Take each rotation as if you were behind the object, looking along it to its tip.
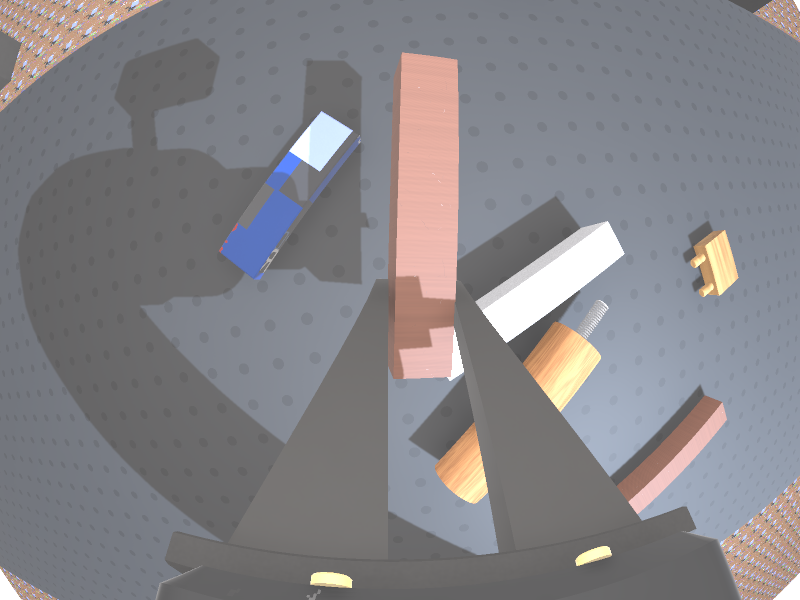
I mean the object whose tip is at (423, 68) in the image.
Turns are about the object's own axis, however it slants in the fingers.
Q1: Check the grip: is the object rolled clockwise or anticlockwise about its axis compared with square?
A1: Clockwise
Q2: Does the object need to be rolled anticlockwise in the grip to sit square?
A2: Yes
